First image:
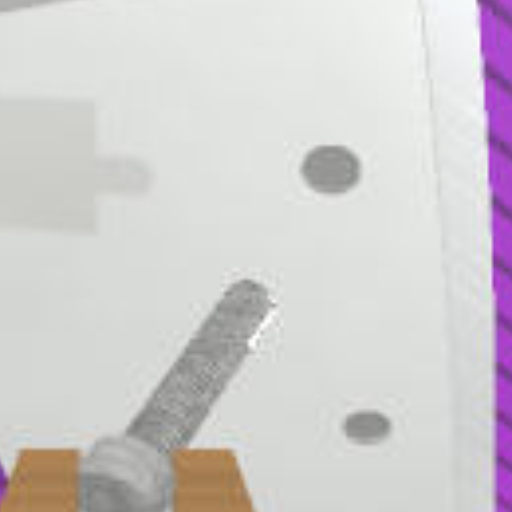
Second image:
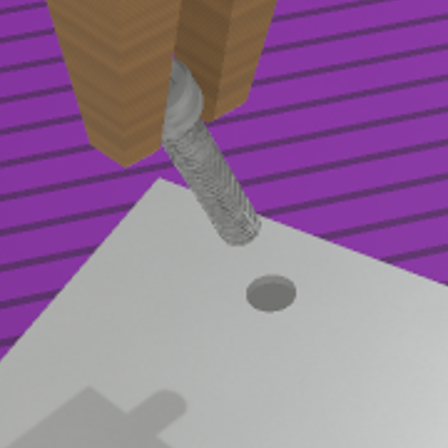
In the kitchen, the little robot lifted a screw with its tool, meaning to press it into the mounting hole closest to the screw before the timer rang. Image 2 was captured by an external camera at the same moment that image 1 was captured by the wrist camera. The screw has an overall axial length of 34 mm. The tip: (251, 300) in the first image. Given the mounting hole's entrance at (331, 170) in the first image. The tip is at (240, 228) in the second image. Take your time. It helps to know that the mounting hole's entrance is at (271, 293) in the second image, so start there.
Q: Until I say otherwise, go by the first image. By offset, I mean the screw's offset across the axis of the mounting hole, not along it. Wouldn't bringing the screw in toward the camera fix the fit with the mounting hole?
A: Yes

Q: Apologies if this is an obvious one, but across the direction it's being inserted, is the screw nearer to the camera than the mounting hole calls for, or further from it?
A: further

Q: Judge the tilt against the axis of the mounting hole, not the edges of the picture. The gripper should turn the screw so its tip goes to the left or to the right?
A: So the tip goes to the left.

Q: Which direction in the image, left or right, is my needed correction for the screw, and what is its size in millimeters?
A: Right, 8.6 mm

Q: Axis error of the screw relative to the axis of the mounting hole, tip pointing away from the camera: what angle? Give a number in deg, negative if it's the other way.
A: 1
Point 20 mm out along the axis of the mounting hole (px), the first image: (330, 261)
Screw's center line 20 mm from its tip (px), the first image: (176, 408)
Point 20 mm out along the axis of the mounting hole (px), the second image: (261, 197)
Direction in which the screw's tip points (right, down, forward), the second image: [0.20, 0.42, 0.89]
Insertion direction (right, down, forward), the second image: [-0.02, 0.64, 0.77]
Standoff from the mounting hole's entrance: 23.0 mm
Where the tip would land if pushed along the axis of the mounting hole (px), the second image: (253, 340)
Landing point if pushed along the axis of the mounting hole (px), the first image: (262, 192)

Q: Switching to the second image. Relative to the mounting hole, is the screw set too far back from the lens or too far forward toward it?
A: Too far forward toward the lens, 8.9 mm.
